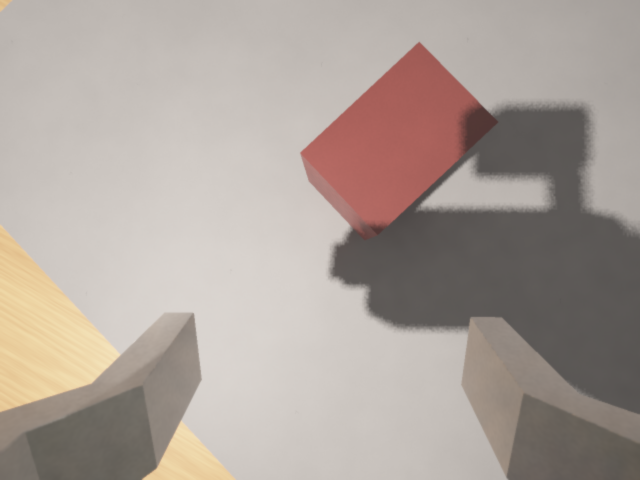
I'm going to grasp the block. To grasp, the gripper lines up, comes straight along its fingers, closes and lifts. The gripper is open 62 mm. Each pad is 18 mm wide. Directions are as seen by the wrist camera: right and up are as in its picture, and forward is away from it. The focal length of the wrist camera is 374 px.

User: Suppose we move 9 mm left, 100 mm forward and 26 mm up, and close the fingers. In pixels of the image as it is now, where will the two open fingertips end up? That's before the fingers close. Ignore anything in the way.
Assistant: (245, 238) and (369, 239)

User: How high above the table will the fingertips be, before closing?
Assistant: 29 mm

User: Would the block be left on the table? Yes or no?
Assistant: Yes

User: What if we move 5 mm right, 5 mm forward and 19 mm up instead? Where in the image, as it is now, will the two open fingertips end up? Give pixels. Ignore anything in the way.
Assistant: (225, 263) and (478, 265)

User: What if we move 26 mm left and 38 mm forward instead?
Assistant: (157, 315) and (342, 317)

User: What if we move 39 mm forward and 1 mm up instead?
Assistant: (235, 310) and (420, 313)

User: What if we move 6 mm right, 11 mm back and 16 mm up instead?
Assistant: (207, 285) and (516, 289)

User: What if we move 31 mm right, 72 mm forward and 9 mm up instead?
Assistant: (326, 277) and (473, 279)
